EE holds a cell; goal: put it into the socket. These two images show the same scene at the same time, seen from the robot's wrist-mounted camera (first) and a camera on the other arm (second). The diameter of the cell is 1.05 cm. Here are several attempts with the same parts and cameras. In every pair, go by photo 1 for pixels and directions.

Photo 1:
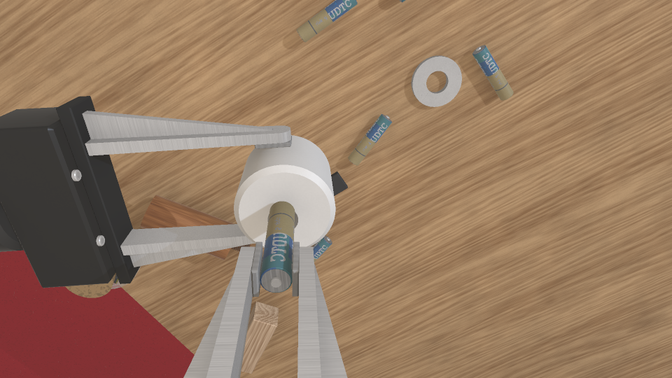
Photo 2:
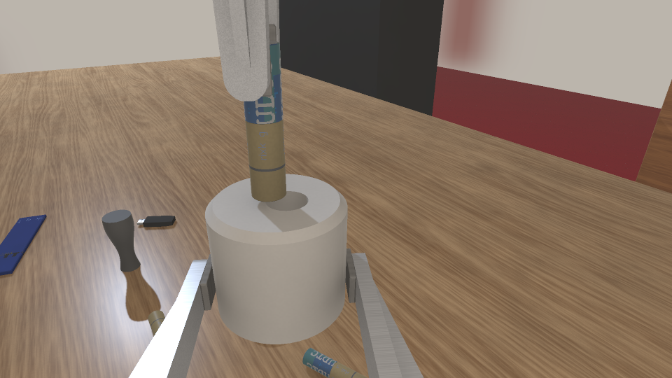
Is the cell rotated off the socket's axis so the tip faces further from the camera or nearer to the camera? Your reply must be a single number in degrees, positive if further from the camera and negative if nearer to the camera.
0

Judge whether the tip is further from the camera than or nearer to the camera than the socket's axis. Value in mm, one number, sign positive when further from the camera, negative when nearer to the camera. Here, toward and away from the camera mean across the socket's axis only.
-5.3

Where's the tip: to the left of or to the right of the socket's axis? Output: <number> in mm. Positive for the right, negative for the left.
-0.6

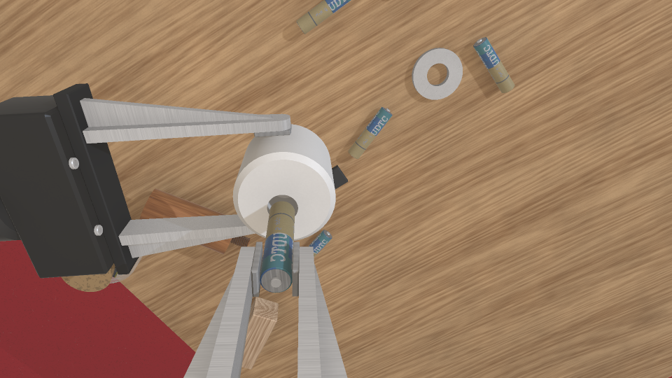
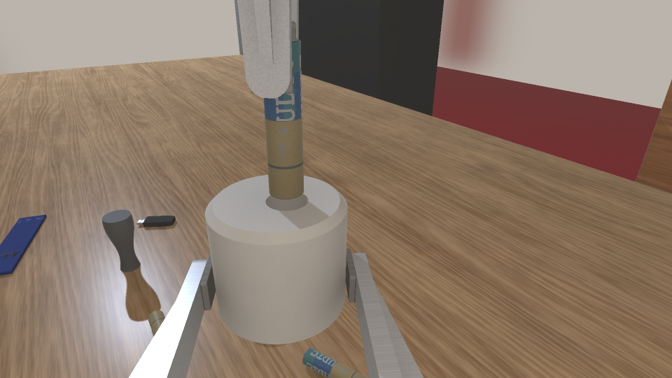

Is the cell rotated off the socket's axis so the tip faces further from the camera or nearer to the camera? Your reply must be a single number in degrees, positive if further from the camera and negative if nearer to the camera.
0

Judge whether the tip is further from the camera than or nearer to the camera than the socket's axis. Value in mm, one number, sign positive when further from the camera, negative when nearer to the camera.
0.0

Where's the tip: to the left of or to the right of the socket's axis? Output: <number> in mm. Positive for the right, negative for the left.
0.0

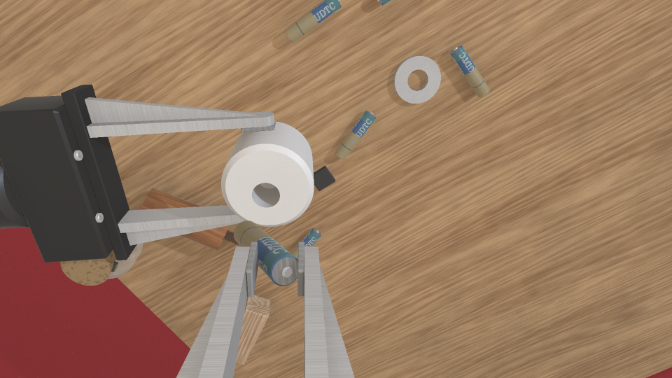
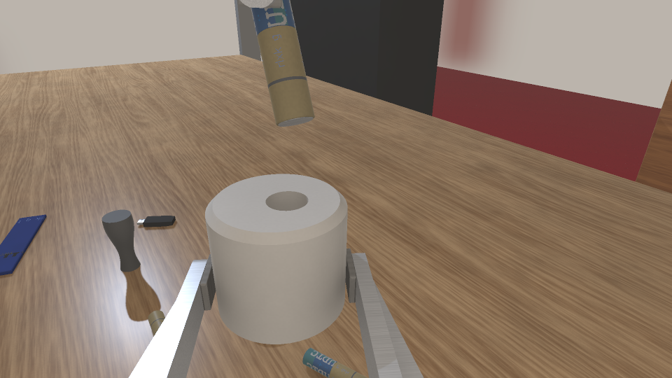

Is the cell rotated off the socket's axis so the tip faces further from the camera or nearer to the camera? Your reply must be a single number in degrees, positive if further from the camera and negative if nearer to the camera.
19

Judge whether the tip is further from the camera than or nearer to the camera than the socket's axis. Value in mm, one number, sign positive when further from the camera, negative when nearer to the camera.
5.2

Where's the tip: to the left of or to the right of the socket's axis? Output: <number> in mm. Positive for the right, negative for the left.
-5.1

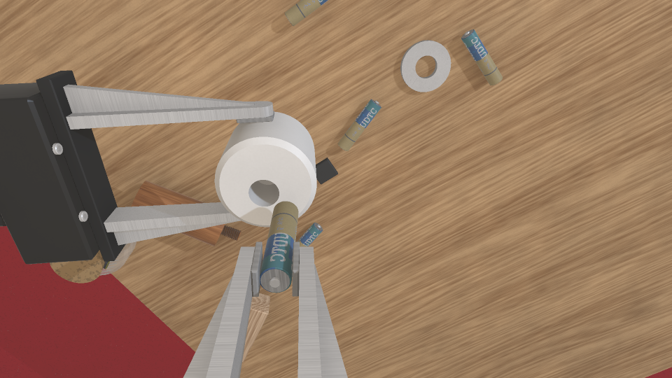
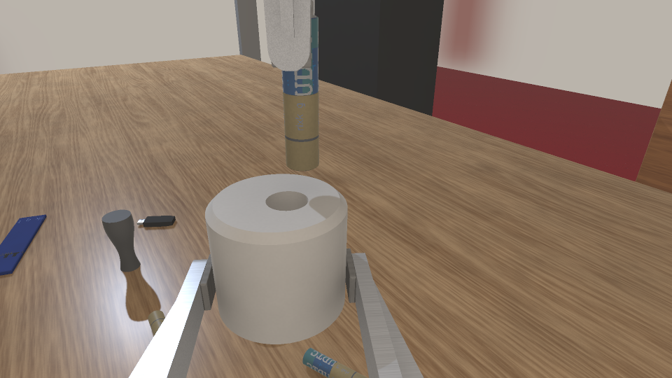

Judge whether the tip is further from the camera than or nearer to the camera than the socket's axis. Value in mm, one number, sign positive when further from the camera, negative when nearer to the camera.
3.0

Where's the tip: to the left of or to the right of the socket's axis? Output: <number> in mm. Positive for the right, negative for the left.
10.1
